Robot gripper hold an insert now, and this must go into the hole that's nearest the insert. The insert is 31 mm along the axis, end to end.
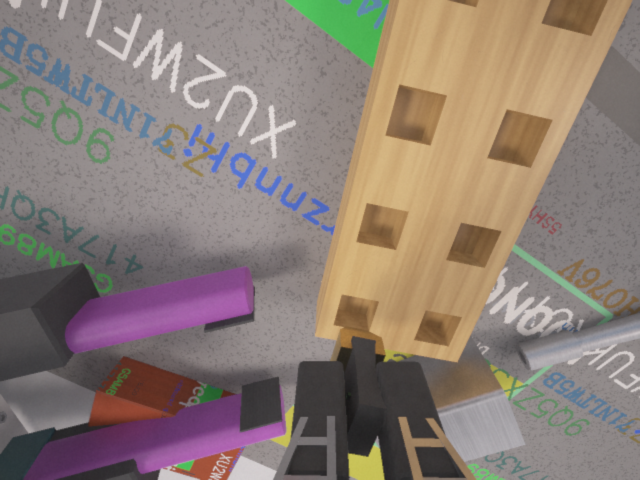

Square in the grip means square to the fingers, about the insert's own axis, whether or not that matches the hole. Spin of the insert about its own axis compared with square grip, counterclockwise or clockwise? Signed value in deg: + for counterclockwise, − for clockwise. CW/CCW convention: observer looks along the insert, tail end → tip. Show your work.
Across its tip, its midline runs from (343, 334) to (363, 338)
Square in the fingers, that would run from (343, 336) to (364, 336)
So it's rolled about 14° clockwise
Final answer: -14
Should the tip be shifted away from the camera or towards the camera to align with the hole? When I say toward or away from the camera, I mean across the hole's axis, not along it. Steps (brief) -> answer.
Tip at (353, 336), hole at (355, 313)
Gap along the axis ≈ 10.4 mm
Pushed straight in, it lands at (351, 315)
Its miss has a component of 1.7 px away from the camera
Scale that way ≈ 2.51 px/mm
Offset = 1.7 / 2.51 = 0.7 mm
Final answer: towards
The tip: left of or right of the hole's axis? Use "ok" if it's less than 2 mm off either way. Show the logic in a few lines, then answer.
Tip at (353, 336), hole at (355, 313)
Gap along the axis ≈ 10.4 mm
Pushed straight in, it lands at (351, 315)
Its miss has a component of 4.4 px left
Scale that way ≈ 3.03 px/mm
Offset = 4.4 / 3.03 = 1.5 mm
Final answer: ok
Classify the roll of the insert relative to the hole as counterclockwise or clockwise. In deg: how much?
clockwise, 1°
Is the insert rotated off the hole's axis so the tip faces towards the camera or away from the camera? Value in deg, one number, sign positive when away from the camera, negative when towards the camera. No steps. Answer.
0
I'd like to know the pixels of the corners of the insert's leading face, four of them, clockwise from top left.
(346, 326), (366, 330), (361, 346), (341, 342)
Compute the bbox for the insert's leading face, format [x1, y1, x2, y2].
[341, 326, 366, 346]
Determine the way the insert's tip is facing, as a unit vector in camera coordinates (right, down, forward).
[0.02, -0.39, 0.92]
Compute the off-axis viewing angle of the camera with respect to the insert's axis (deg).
40°
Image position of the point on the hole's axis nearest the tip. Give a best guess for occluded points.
(358, 334)
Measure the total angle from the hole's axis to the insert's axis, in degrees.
0°
